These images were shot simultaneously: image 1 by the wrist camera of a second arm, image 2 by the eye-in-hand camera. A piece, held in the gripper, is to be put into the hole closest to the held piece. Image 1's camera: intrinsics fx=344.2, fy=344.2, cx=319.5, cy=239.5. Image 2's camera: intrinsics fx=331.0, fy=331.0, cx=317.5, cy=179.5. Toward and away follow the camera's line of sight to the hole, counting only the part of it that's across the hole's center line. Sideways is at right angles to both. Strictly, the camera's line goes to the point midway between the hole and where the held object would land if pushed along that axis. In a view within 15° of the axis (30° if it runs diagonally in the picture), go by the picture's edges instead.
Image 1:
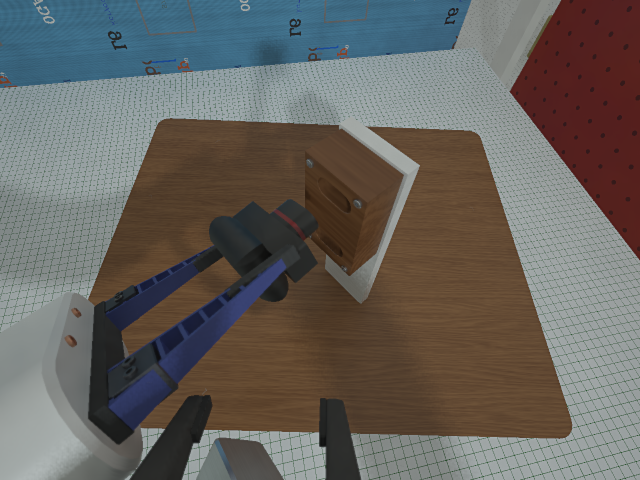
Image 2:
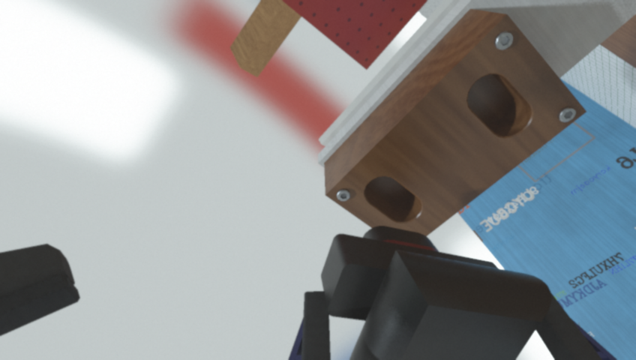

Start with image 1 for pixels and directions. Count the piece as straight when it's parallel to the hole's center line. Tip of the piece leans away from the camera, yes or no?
No
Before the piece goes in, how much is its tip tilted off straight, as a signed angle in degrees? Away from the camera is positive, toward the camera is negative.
-9°
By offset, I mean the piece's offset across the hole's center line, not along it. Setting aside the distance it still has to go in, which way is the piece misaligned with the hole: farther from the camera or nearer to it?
Nearer
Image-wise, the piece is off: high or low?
High
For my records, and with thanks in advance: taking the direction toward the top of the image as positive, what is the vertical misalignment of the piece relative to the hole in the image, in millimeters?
+1.9 mm
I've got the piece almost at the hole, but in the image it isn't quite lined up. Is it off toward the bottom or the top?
top
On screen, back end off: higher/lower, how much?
Lower, 4°
